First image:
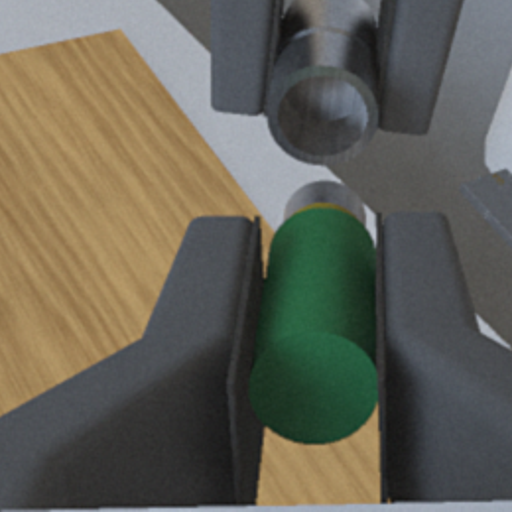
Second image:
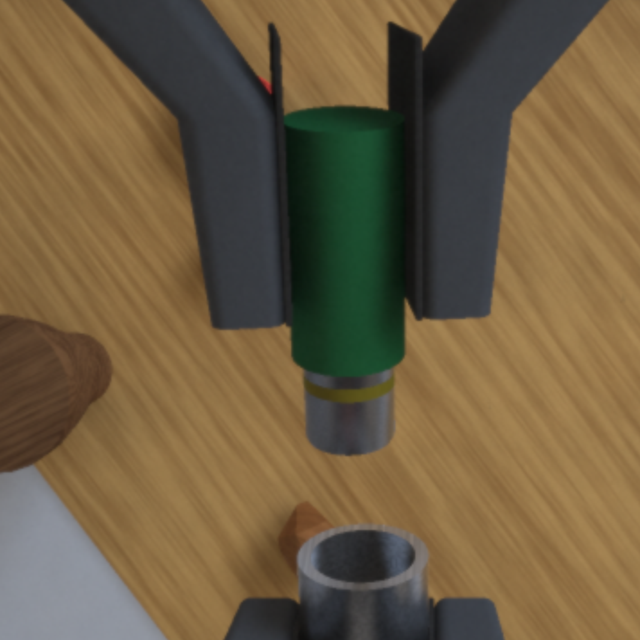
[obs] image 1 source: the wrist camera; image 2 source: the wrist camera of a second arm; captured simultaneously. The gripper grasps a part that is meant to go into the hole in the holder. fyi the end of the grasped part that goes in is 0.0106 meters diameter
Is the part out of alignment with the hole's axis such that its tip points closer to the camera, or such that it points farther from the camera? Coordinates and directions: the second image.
farther
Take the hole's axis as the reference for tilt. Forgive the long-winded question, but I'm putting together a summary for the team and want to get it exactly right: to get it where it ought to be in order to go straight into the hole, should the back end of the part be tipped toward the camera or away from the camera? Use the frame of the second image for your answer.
Away
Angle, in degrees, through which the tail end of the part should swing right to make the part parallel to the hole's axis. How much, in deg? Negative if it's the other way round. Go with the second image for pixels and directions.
0
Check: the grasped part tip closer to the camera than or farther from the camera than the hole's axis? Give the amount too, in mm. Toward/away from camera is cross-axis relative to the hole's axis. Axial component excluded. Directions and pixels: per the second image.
farther, 8.5 mm
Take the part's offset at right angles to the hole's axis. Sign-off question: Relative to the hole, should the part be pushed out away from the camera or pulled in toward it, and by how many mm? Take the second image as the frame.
In toward the camera, 8.5 mm
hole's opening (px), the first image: (322, 116)
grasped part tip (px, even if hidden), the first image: (325, 216)
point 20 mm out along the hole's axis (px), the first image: (316, 191)
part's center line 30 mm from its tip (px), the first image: (316, 346)
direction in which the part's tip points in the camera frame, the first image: [-0.01, -0.28, 0.96]
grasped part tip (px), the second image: (350, 435)
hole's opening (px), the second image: (363, 555)
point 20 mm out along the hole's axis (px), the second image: (359, 393)
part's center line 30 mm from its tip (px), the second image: (344, 188)
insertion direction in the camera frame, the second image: [0.00, 0.94, 0.33]
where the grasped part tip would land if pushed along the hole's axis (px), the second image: (352, 520)
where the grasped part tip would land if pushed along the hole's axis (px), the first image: (327, 172)
